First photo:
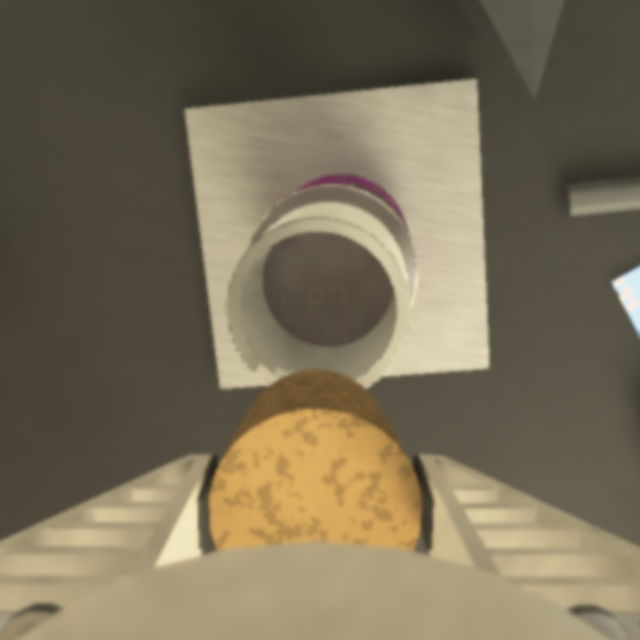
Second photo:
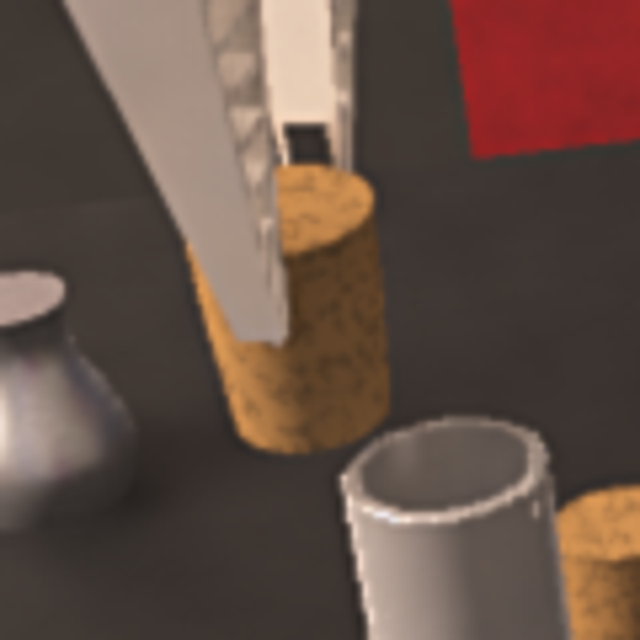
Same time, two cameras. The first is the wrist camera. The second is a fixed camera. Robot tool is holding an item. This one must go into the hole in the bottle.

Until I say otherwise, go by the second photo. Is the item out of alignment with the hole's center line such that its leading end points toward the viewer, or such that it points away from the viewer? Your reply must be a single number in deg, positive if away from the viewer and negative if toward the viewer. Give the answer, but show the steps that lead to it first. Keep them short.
If it were straight, the item would be seen about 63° from end-on
It's seen about 59° from end-on
Its rear end leans 63 - 59 = 4° toward the viewer, so its leading end points away from the viewer
=> 4
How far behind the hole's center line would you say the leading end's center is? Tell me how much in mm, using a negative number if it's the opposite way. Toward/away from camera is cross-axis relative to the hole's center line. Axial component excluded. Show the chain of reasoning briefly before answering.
Leading end at [313, 410], hole at [445, 467]
Gap along the axis ≈ 11.6 mm
Pushed straight in, it lands at [324, 466]
Its miss has a component of 20.5 px away from the viewer
Scale that way ≈ 2.66 px/mm
Offset = 20.5 / 2.66 = 7.7 mm
=> 7.7
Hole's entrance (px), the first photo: [317, 311]
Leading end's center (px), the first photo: [315, 438]
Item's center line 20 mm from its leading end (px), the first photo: [315, 471]
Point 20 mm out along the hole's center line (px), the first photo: [311, 331]
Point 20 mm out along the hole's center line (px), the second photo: [430, 368]
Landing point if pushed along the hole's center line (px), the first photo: [319, 421]
